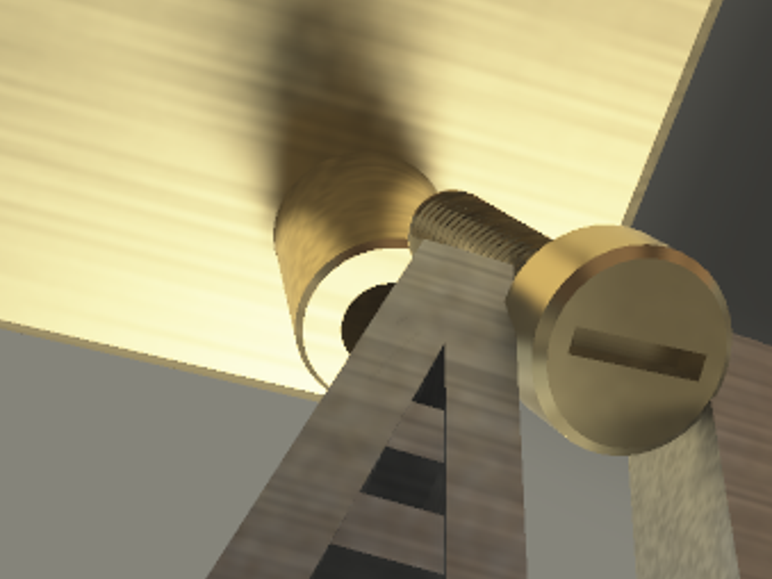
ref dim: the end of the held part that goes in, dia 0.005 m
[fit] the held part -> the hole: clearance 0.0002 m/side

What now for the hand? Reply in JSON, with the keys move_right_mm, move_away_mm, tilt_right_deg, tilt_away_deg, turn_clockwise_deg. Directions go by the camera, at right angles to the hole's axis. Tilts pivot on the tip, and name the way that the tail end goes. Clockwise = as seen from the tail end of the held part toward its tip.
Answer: {"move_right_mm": -4.7, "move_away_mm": 5.7, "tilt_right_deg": -13, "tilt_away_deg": 7, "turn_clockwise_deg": 0}
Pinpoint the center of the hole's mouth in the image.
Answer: x=389, y=327
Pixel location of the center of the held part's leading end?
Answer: x=449, y=233
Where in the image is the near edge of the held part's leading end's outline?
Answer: x=434, y=192
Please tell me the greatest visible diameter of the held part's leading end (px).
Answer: 91
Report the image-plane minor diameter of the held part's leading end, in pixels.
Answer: 83
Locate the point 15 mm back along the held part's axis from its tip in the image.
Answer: x=556, y=301
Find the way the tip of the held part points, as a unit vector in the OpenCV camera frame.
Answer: [-0.35, -0.26, 0.90]
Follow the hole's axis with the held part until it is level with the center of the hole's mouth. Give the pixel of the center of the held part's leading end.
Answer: x=440, y=210
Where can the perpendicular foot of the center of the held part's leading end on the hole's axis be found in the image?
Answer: x=397, y=352
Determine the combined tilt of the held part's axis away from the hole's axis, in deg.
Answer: 15
